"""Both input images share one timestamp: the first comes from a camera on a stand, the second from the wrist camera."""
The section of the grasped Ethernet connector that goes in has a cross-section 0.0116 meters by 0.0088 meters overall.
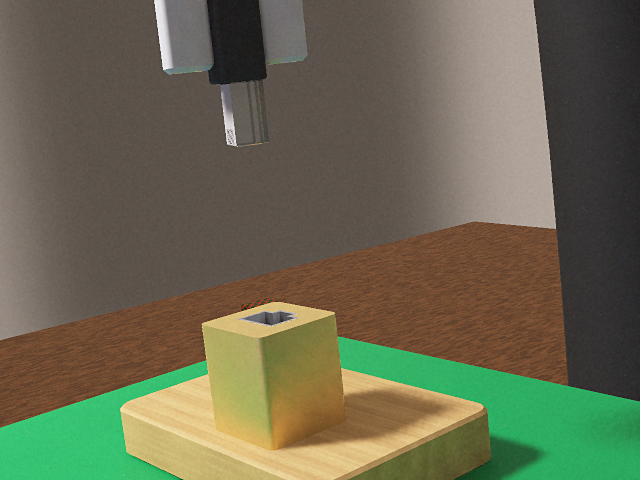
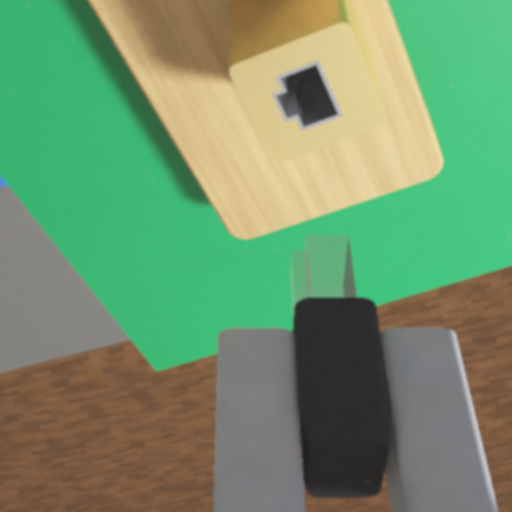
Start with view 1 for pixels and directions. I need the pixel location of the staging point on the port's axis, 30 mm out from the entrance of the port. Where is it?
(253, 198)
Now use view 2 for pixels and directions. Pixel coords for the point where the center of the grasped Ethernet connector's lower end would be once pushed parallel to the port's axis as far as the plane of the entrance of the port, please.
(308, 111)
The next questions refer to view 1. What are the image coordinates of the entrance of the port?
(268, 318)
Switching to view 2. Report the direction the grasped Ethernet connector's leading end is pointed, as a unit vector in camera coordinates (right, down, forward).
[0.00, -0.68, 0.74]
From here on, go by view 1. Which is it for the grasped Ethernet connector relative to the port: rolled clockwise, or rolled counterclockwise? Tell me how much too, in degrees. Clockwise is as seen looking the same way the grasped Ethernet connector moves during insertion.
Clockwise, 23.9 degrees
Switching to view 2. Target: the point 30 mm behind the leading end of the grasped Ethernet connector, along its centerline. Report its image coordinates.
(340, 413)
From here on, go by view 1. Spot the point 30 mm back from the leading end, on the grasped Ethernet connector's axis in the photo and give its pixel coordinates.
(230, 18)
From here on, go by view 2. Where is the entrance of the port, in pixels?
(309, 96)
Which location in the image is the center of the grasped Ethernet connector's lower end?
(325, 260)
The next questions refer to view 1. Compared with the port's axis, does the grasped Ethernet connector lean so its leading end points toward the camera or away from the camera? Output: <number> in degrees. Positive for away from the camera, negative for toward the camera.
-0.5
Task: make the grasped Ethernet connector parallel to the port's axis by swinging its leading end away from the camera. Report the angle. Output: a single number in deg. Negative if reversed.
0.5
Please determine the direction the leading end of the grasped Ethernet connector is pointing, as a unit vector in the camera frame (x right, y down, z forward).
[0.10, 0.98, 0.17]
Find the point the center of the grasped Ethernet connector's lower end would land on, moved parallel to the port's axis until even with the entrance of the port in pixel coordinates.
(265, 315)
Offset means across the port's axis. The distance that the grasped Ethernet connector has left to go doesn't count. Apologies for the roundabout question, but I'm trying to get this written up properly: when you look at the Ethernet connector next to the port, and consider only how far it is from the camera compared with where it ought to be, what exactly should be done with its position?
Move it closer to the camera
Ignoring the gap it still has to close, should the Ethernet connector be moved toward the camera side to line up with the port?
Yes
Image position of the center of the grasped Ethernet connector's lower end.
(245, 144)
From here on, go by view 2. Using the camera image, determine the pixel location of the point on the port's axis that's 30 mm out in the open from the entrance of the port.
(321, 193)
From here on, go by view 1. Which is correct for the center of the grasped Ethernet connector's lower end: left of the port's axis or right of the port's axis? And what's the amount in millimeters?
Left, 0.5 mm
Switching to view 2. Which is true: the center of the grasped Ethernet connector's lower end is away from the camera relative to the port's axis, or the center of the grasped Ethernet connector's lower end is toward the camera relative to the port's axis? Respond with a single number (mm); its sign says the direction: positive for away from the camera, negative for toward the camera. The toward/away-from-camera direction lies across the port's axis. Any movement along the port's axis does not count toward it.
3.3
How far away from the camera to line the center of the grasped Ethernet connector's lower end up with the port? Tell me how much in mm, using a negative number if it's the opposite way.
-3.3
